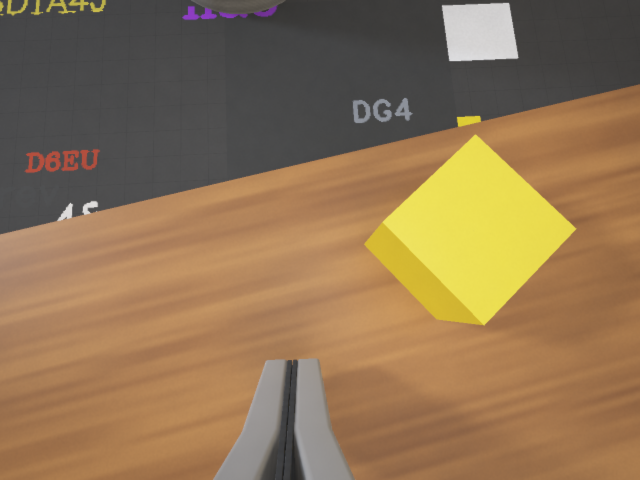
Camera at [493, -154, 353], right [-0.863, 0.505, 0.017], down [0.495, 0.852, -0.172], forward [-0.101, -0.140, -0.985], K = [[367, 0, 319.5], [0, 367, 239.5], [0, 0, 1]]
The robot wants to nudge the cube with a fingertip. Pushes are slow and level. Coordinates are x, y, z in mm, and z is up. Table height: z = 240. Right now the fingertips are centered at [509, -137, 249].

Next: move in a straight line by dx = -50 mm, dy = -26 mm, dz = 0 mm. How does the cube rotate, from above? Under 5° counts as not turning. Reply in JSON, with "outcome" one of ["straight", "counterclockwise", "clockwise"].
{"outcome": "clockwise"}

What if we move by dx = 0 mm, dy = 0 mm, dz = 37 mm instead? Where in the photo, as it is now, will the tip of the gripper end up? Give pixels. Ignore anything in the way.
[282, 442]
